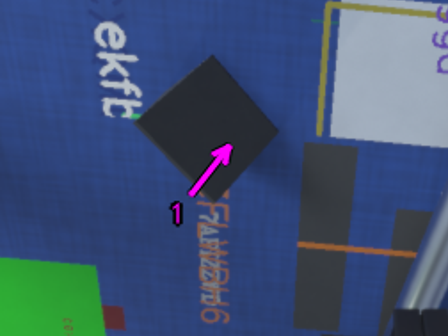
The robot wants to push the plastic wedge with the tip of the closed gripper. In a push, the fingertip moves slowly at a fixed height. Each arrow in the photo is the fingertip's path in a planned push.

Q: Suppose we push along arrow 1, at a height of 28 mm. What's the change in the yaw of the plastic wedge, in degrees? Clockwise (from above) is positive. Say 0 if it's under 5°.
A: -43
